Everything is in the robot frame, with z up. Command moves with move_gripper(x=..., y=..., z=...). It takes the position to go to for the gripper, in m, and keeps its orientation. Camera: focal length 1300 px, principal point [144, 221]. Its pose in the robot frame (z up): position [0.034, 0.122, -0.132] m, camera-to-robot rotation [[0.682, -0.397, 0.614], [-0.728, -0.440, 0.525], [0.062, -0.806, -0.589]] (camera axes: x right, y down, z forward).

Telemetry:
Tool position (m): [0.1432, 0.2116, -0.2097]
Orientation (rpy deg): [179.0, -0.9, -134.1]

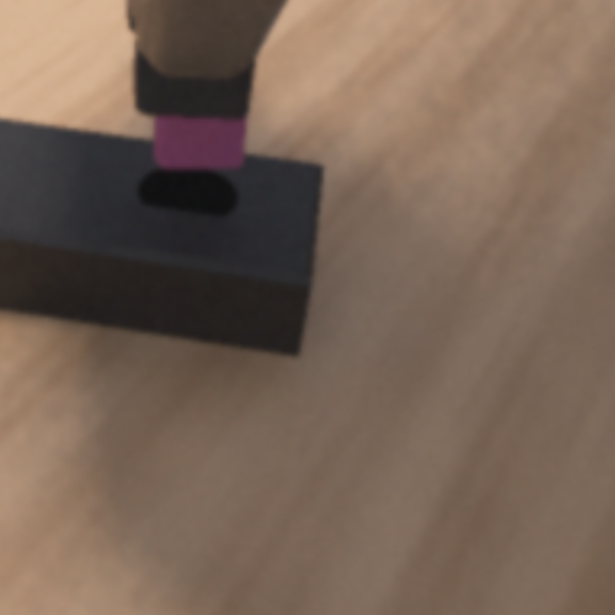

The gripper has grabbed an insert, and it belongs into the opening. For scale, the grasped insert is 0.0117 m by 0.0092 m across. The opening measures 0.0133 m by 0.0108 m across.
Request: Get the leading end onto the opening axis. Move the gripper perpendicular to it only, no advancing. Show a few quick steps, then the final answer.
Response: Now at [0.1432, 0.2116, -0.2097]
Move by [-0.0009, 0.0003, 0.0000]
x: 0.1432 - 0.0009 = 0.1423
y: 0.2116 + 0.0003 = 0.2119
z: -0.2097 + 0.0000 = -0.2097
Answer: move_gripper(x=0.1423, y=0.2119, z=-0.2097)
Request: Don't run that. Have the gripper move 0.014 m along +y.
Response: move_gripper(x=0.1432, y=0.2256, z=-0.2097)
